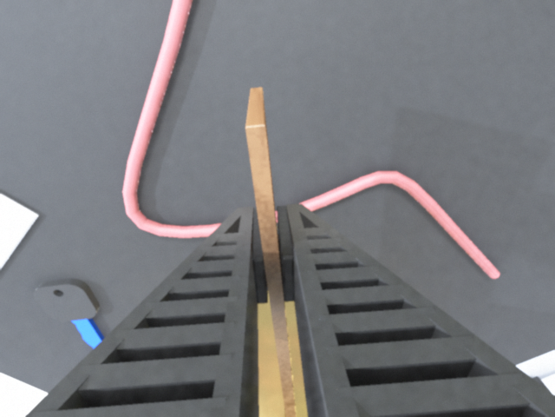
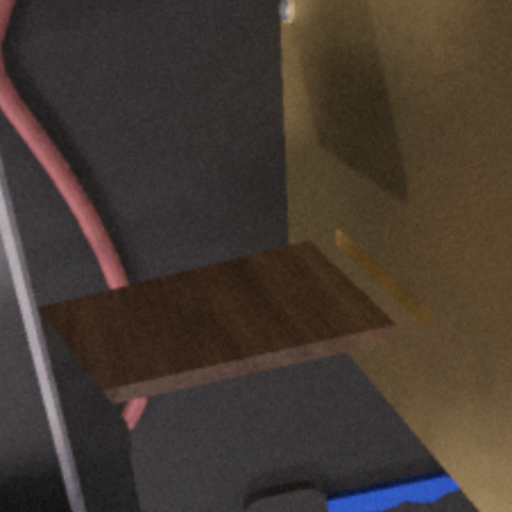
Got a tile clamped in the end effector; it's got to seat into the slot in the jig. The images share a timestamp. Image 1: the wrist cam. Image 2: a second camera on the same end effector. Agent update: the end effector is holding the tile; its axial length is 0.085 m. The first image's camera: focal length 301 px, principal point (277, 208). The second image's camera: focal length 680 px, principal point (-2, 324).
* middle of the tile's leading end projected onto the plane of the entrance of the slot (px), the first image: (288, 383)
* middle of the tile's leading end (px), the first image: (287, 374)
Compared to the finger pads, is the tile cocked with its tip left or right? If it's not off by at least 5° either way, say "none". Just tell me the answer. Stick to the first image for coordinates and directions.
none
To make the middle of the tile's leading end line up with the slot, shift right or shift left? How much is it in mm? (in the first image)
0.1 mm left
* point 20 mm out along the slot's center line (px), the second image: (249, 299)
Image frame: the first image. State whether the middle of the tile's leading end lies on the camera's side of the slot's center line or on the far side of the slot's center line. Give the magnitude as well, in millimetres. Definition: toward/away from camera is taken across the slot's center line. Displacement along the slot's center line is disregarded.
1.5 mm to the camera's side
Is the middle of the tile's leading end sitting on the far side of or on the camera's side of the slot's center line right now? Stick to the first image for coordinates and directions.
camera's side
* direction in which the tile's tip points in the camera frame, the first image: [0.08, 0.85, 0.51]
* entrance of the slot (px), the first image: (287, 378)
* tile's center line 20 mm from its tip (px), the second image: (221, 314)
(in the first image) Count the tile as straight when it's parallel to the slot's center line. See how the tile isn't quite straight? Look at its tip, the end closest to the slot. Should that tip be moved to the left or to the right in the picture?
Left
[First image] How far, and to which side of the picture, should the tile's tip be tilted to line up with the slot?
2° to the left
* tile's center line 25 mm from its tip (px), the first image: (281, 323)
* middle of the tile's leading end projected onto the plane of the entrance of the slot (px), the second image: (382, 277)
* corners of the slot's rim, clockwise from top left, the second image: (336, 227), (432, 310), (430, 332), (336, 245)
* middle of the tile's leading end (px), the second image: (349, 284)
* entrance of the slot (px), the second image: (377, 273)
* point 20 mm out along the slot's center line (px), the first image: (285, 340)
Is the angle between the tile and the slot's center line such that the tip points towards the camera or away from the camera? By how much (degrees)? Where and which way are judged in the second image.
1° towards
